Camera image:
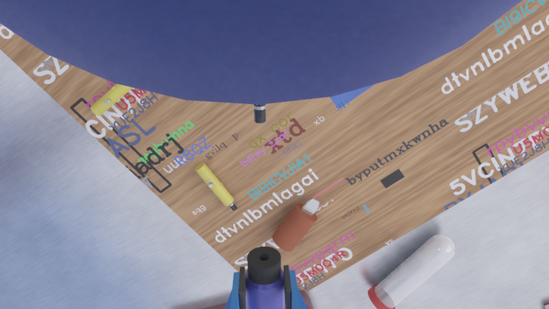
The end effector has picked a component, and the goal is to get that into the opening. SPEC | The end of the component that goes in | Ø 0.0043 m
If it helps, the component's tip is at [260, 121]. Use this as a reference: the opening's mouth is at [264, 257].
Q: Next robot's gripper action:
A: It's lined up and straight, so guide it straight in.
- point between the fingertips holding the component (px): [258, 61]
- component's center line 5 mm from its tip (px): [259, 108]
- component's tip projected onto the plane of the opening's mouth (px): [264, 257]
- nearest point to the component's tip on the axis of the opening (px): [260, 121]
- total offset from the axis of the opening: 0 mm
